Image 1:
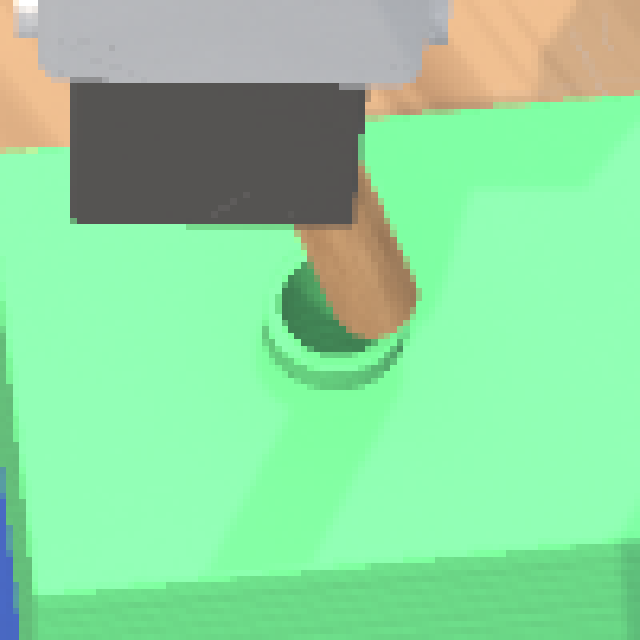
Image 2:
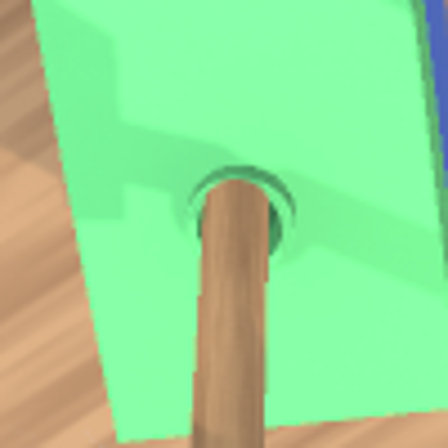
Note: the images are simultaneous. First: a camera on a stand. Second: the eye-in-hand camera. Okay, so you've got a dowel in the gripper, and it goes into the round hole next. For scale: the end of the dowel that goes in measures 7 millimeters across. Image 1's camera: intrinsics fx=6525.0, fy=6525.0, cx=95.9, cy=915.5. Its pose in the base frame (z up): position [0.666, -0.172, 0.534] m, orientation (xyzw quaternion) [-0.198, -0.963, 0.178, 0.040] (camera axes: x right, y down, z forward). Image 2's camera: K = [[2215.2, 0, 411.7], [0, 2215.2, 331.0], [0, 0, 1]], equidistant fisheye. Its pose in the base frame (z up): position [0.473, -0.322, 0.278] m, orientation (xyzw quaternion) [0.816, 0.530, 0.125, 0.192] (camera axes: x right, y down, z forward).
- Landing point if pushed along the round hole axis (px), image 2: (237, 202)
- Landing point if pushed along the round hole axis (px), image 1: (374, 303)
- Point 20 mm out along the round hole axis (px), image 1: (347, 189)
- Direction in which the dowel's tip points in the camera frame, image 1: [0.22, 0.32, 0.92]
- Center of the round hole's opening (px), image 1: (336, 304)
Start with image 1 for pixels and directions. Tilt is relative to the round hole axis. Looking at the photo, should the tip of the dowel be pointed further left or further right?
It should be pointed further left.
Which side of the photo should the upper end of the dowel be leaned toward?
The right.
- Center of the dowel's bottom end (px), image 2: (236, 205)
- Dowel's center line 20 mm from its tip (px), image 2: (231, 326)
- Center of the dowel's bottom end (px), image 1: (375, 298)
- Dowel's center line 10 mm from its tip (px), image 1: (351, 246)
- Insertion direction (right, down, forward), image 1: [-0.01, 0.36, 0.93]
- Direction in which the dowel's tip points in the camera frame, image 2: [-0.04, -0.64, 0.77]
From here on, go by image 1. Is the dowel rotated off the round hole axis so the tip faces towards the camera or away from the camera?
Away
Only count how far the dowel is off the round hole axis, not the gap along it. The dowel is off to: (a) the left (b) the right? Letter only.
b
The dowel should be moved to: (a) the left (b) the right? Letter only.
a
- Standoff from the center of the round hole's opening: 1.0 mm
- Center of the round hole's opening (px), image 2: (239, 228)
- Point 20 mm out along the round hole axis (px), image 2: (225, 310)
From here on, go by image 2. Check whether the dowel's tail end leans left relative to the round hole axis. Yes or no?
No
